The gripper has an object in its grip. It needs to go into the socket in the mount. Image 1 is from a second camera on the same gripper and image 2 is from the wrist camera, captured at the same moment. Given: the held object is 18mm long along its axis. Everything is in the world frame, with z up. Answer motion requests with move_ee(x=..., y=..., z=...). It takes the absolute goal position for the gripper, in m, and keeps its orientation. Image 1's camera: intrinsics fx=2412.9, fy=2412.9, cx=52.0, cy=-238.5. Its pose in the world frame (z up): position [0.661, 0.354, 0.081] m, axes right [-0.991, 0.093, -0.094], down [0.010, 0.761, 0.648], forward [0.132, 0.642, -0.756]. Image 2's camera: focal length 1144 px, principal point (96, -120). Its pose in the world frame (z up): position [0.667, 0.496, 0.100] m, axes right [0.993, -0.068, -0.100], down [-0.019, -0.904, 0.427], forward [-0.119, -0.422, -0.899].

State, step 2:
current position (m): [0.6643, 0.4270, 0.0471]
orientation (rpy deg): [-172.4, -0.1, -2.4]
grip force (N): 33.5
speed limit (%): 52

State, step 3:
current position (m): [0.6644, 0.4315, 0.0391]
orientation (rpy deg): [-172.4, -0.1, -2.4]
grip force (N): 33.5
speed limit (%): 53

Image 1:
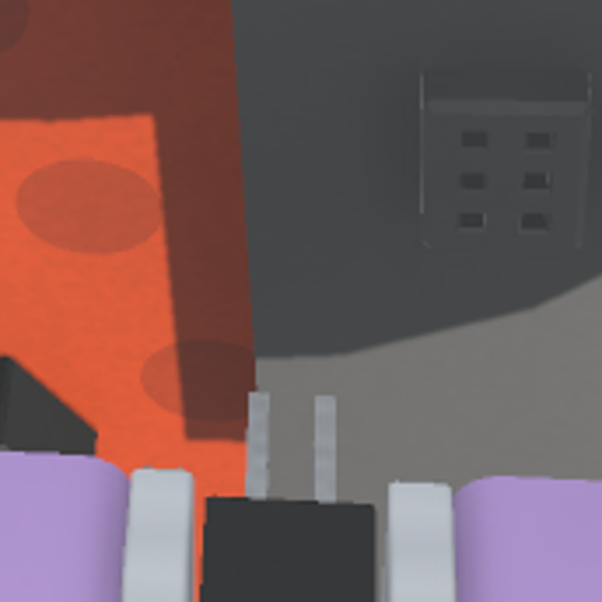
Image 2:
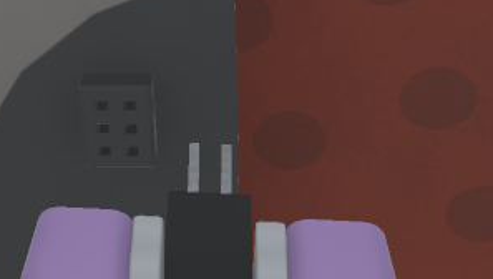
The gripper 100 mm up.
move_ee(x=0.6644, y=0.4315, z=0.1391)
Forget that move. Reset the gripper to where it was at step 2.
move_ee(x=0.6643, y=0.4270, z=0.0471)
